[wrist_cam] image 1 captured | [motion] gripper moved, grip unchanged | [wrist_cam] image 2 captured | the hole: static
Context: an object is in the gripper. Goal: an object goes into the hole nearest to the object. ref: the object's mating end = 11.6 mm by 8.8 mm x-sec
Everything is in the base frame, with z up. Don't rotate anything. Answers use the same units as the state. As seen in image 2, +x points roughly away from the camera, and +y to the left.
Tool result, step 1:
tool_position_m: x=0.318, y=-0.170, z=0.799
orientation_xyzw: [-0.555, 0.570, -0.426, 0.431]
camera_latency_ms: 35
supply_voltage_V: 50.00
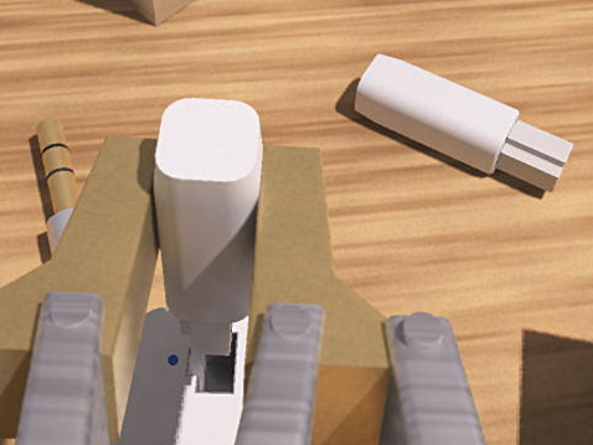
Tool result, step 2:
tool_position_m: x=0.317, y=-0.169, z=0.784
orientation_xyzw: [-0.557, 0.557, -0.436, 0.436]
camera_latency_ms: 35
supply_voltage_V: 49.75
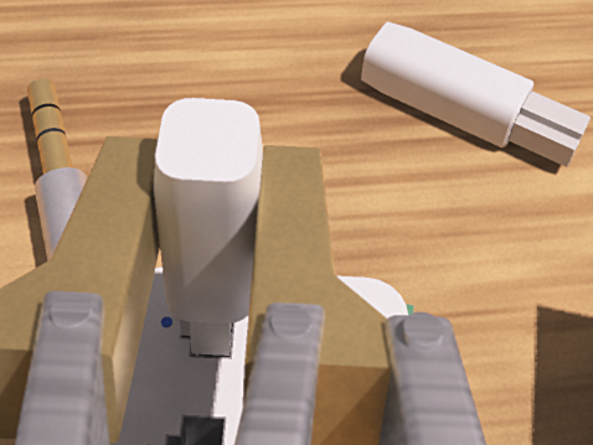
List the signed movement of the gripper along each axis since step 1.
x=-0.001, y=0.001, z=-0.015
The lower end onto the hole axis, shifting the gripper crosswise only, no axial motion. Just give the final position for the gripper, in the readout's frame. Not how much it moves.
x=0.317, y=-0.169, z=0.784
